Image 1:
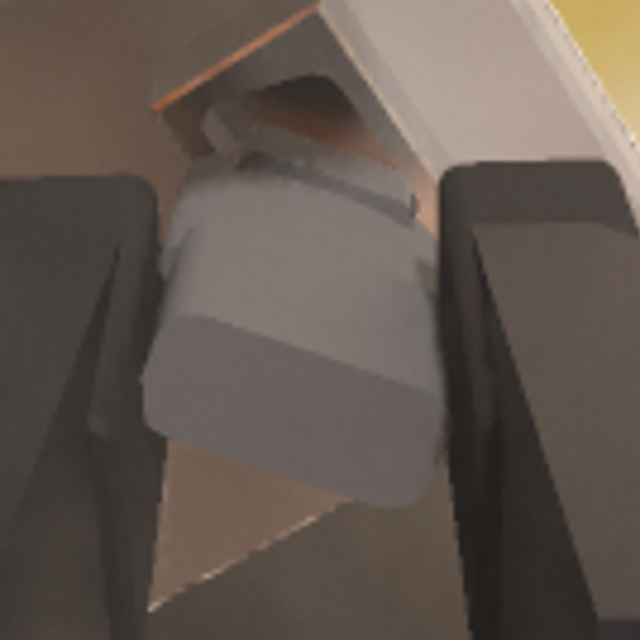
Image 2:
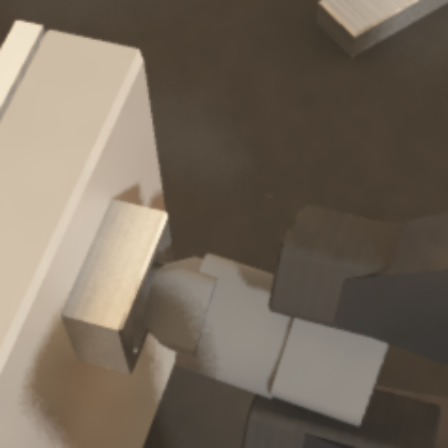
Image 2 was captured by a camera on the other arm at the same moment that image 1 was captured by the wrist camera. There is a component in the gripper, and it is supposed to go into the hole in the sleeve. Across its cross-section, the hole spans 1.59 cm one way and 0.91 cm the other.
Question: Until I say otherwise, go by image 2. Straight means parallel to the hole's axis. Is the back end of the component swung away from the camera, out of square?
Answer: No
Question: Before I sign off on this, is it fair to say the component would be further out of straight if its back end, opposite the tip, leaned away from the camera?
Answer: No
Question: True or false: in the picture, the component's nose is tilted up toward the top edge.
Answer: True
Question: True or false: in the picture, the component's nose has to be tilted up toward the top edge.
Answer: False
